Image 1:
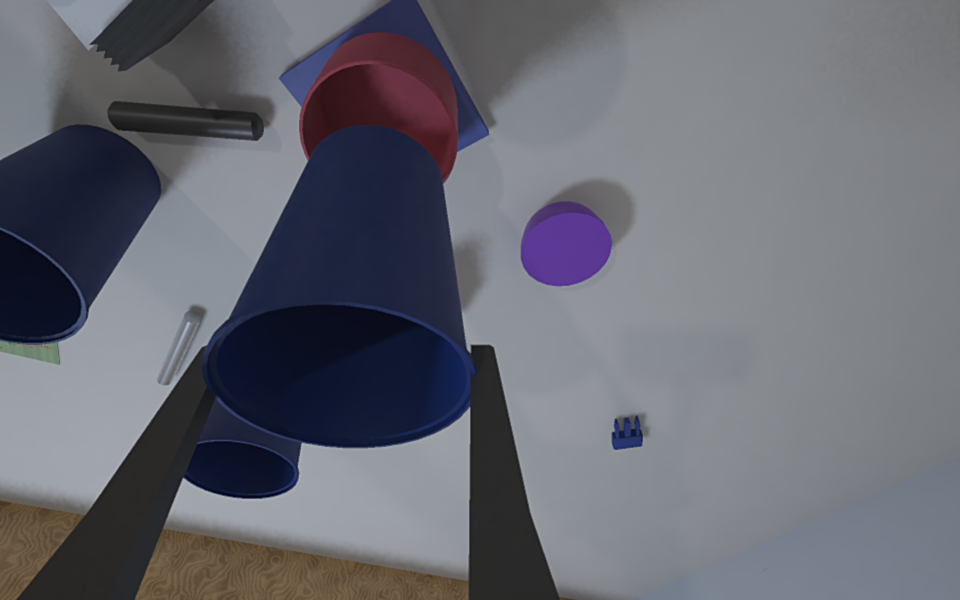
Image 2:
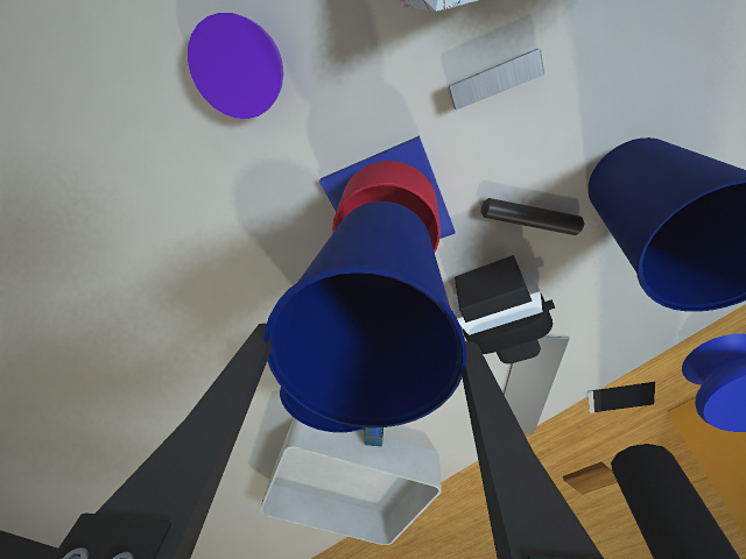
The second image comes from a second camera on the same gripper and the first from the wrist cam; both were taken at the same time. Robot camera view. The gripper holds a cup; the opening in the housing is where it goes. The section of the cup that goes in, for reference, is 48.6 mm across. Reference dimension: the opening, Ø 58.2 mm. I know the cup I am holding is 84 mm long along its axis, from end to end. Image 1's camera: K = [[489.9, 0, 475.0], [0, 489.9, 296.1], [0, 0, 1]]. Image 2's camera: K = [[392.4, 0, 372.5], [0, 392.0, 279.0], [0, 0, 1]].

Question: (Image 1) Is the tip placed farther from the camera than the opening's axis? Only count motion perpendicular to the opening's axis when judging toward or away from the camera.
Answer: yes
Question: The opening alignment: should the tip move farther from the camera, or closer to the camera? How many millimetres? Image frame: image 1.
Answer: closer, 5 mm
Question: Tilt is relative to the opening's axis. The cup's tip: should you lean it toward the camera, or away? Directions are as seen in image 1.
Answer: away
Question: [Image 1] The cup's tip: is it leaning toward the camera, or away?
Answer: toward
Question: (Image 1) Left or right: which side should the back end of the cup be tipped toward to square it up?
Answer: Left
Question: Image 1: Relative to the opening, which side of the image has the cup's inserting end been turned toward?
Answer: Left
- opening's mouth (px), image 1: [379, 143]
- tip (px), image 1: [376, 187]
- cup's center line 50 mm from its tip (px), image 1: [361, 288]
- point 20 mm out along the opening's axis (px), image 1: [373, 167]
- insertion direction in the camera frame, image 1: [-0.03, -0.67, 0.74]
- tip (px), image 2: [382, 247]
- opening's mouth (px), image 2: [385, 234]
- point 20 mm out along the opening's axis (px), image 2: [383, 253]
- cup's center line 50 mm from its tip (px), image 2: [373, 300]
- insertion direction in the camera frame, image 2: [0.08, -0.57, 0.82]
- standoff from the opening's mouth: 25 mm
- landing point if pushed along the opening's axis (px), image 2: [385, 225]
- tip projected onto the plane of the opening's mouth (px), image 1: [383, 156]
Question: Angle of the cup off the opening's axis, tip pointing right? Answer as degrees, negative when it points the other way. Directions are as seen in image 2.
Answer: 1
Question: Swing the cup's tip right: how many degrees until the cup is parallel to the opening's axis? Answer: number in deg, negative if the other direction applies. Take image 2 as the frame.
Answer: -1
